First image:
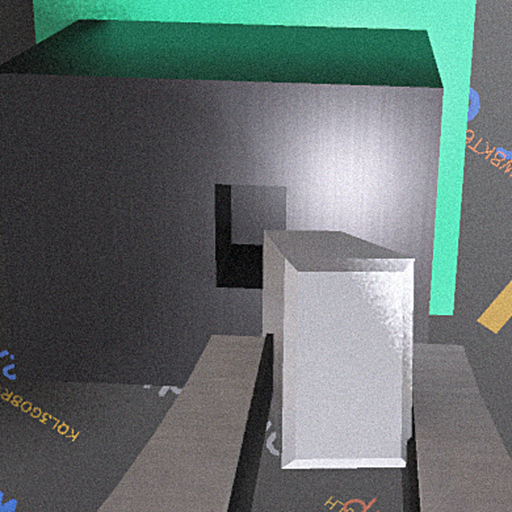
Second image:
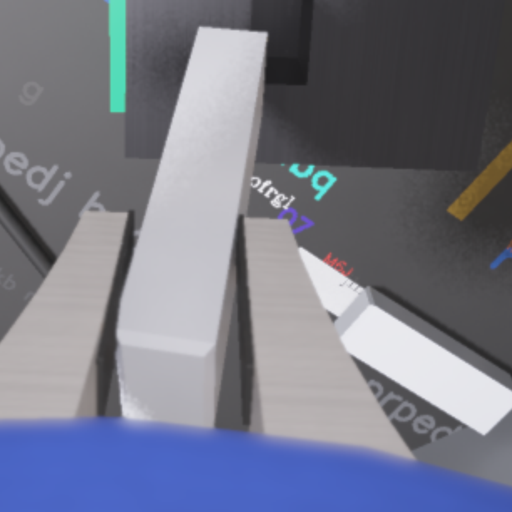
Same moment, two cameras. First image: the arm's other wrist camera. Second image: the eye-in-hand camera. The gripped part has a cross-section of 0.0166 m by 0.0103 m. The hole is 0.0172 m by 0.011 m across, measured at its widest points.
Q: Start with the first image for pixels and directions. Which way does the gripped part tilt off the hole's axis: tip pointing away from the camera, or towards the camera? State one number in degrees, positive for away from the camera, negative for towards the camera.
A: 21
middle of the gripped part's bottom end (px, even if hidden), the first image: x=300, y=291
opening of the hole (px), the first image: x=250, y=237
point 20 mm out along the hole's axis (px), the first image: x=232, y=294
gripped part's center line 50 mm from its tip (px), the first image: x=341, y=352
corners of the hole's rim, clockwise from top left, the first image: x=214, y=183, x=286, y=186, x=285, y=290, x=216, y=287
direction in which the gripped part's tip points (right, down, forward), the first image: [-0.10, 0.01, 1.00]
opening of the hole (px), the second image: x=280, y=39
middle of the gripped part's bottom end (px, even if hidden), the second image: x=232, y=69
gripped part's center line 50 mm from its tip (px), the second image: x=174, y=340
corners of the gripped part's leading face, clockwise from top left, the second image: x=206, y=29, x=260, y=34, x=256, y=107, x=206, y=102
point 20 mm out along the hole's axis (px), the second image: x=290, y=73
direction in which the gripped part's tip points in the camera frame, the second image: [0.18, -0.62, 0.77]
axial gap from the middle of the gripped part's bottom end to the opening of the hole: 18.6 mm
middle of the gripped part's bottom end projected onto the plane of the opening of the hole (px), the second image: x=230, y=38
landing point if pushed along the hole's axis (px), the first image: x=309, y=239

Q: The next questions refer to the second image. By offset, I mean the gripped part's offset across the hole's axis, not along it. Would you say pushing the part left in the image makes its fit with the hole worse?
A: Yes

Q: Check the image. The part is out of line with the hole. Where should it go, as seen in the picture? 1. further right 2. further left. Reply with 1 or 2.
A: 1

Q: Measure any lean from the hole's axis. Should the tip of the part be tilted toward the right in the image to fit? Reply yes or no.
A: no
